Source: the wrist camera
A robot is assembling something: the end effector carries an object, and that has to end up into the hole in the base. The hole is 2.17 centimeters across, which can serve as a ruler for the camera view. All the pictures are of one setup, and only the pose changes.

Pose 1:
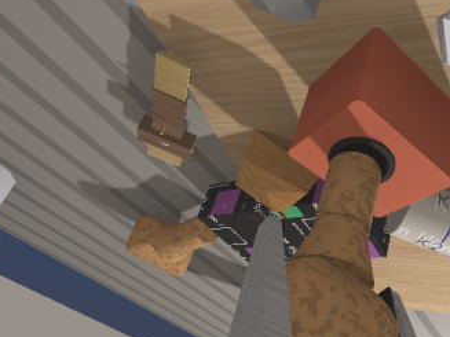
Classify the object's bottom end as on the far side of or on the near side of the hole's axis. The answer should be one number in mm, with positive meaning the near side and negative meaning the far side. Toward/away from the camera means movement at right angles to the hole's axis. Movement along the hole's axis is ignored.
0.6
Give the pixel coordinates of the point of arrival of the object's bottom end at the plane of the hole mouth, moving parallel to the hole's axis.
[357, 162]

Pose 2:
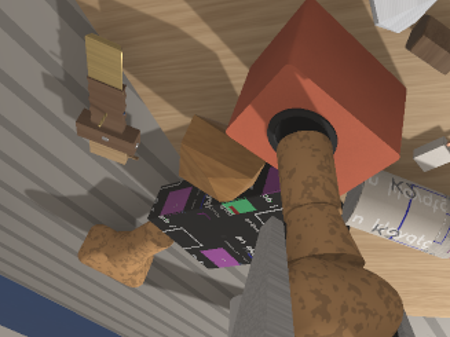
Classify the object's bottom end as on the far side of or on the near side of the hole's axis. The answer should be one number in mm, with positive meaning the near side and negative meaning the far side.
1.3
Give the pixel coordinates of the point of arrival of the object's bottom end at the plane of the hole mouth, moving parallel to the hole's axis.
[306, 138]

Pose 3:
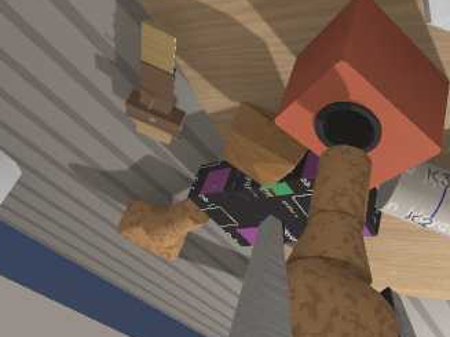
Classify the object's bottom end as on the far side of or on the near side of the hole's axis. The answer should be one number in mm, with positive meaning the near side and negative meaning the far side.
-2.2
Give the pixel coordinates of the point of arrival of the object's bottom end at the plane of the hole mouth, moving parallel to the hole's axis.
[352, 136]

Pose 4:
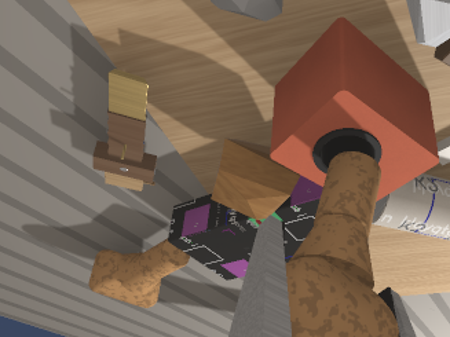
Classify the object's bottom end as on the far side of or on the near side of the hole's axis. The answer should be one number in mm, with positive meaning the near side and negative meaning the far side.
-2.5
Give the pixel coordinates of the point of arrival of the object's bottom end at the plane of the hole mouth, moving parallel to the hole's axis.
[355, 159]

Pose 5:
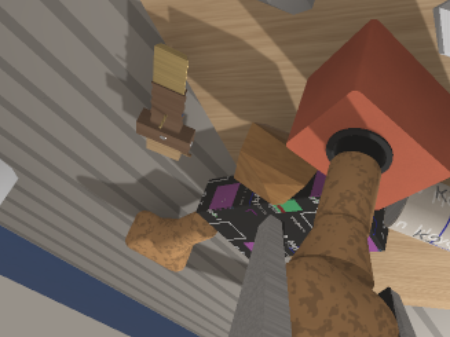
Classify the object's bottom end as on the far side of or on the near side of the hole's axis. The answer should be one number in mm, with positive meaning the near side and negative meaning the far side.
0.0
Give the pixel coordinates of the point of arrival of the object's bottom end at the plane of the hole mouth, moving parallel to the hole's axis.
[358, 155]

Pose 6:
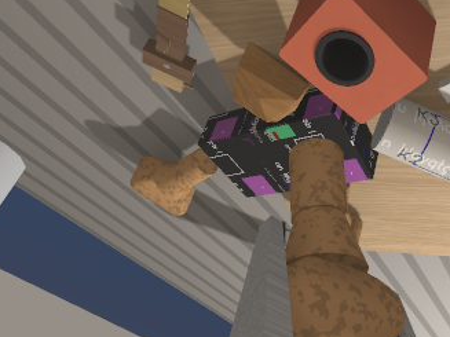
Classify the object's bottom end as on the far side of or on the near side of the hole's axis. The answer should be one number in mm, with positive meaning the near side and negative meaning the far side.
3.8
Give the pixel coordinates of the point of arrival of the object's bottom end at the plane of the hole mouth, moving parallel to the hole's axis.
[345, 53]

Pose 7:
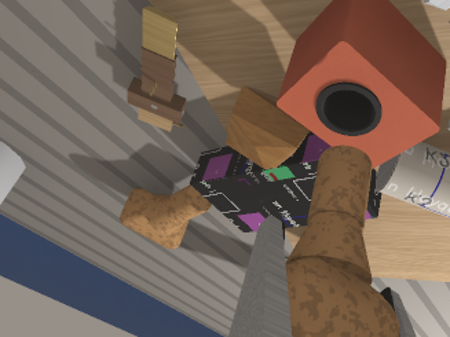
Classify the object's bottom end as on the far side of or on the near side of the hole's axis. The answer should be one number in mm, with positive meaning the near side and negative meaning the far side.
-2.2
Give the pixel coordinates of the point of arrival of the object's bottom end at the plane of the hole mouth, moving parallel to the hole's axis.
[355, 117]

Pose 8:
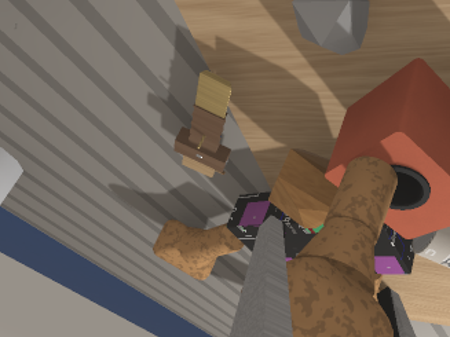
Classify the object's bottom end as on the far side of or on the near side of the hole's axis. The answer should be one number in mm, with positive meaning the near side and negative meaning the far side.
7.2
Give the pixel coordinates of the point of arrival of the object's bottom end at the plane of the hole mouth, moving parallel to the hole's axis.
[373, 172]
